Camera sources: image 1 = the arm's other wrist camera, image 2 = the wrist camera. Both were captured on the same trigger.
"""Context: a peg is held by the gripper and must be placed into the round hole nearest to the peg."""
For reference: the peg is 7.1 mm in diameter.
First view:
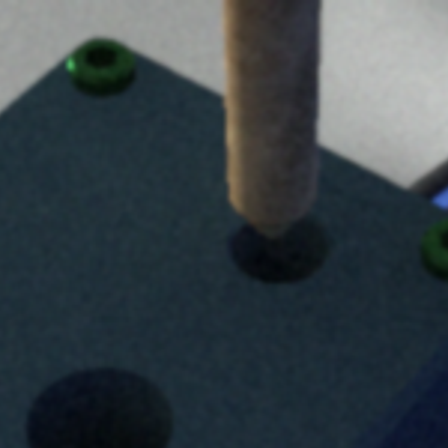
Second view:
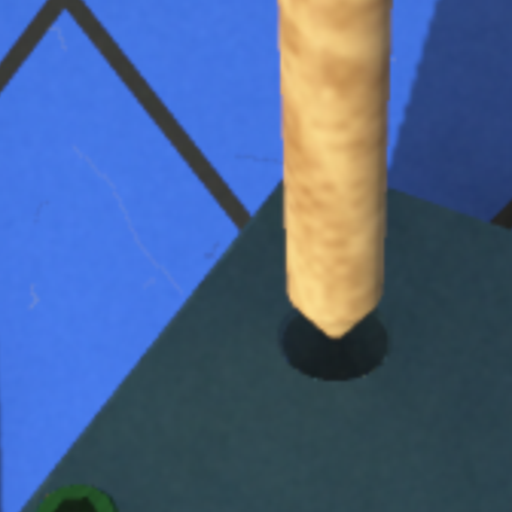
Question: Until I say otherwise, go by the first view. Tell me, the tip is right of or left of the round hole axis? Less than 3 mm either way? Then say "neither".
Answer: neither
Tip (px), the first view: (273,232)
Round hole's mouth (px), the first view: (279,244)
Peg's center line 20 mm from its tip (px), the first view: (272,20)
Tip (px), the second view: (335,330)
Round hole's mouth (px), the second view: (335,337)
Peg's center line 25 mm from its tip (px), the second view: (335,29)
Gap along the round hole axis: 1.2 mm
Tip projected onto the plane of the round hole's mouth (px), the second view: (335,342)
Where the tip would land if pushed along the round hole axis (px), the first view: (273,243)
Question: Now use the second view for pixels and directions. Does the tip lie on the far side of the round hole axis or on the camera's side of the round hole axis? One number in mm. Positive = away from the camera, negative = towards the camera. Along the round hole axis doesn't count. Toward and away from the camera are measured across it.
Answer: -0.5
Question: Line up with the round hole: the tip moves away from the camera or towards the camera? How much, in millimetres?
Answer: Away, 0.5 mm
